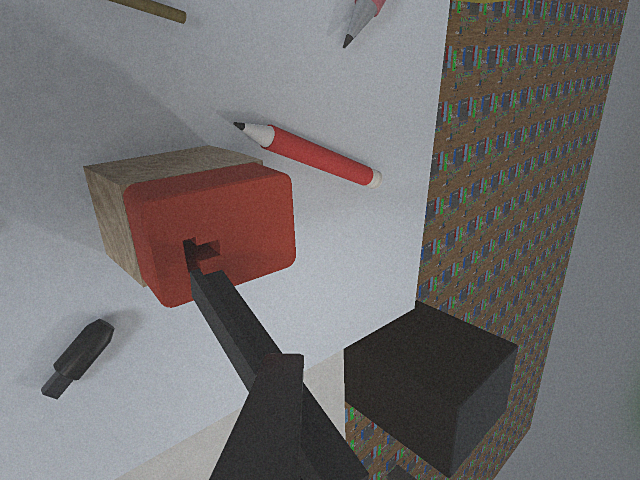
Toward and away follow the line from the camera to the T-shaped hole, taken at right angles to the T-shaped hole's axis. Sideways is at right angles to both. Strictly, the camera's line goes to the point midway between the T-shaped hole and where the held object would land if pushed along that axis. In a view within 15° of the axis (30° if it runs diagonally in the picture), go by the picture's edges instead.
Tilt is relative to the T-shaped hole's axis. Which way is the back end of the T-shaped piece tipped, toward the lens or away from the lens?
Away from the lens
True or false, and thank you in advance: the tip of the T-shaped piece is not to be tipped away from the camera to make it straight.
False
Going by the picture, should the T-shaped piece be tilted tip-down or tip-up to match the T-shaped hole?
tip-down
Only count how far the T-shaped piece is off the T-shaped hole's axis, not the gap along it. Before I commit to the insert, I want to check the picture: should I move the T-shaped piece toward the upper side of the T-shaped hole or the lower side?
Move it toward the upper side in the picture.
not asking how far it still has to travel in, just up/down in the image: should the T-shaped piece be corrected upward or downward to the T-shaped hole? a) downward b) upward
b
